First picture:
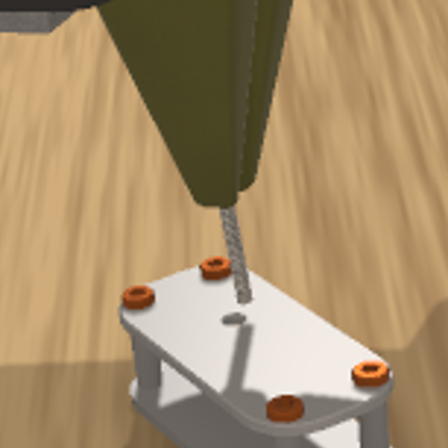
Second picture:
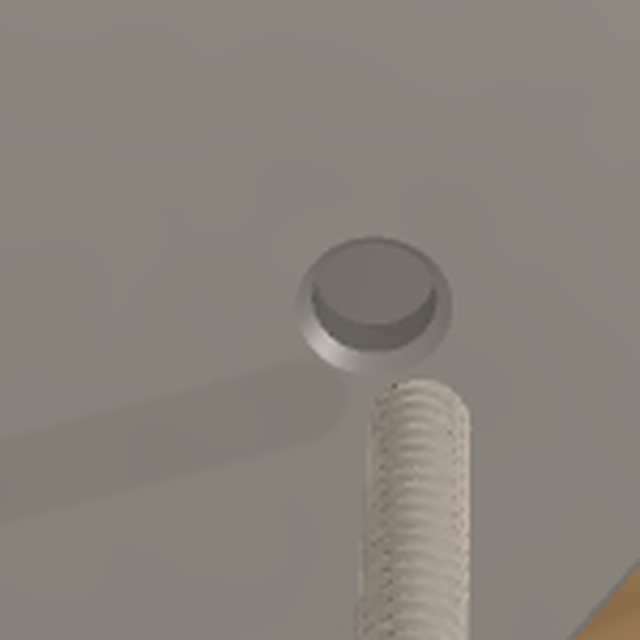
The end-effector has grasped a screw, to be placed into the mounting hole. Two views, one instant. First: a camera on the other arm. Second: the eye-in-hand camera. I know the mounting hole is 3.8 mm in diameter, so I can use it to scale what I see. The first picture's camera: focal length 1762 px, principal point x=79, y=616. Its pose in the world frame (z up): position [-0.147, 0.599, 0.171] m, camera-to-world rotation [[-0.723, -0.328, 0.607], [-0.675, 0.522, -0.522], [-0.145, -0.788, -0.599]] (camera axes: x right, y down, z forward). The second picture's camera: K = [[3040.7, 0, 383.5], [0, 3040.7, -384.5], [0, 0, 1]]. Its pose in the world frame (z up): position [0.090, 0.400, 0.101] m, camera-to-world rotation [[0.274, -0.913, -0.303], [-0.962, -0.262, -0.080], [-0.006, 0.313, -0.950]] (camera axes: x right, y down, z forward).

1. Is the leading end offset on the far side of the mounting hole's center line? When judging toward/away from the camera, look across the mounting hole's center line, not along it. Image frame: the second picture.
yes

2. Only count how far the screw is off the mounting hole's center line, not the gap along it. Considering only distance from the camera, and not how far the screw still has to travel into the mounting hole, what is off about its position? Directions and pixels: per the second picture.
It is too far from the camera

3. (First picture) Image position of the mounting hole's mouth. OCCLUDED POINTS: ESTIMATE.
x=233, y=319

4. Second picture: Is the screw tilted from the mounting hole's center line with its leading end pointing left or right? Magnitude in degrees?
1 deg right

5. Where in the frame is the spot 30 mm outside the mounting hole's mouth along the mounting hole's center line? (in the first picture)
x=217, y=161

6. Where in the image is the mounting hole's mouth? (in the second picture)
x=374, y=306

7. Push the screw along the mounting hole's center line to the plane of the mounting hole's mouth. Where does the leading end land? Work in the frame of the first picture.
x=246, y=316

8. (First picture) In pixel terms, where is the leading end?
x=245, y=301

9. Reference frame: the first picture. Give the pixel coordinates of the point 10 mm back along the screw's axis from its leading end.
x=235, y=250

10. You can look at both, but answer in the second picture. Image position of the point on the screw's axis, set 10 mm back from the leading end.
x=412, y=605

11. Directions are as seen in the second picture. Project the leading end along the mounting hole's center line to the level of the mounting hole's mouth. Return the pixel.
x=419, y=362

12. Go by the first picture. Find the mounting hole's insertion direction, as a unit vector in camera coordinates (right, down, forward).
[0.15, 0.79, 0.60]

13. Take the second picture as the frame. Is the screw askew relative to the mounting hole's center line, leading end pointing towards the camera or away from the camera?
away

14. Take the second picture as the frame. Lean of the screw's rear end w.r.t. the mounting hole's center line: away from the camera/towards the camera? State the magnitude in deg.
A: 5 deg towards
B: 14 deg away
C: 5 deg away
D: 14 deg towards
A

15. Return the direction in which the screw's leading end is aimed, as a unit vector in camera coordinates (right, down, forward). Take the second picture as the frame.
[0.03, -0.24, 0.97]

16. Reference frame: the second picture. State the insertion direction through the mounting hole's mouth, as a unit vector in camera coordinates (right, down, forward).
[0.01, -0.31, 0.95]

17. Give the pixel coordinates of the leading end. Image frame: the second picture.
x=420, y=419

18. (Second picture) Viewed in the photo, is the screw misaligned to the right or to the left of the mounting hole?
Right

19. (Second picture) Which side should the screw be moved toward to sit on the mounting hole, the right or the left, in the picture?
left
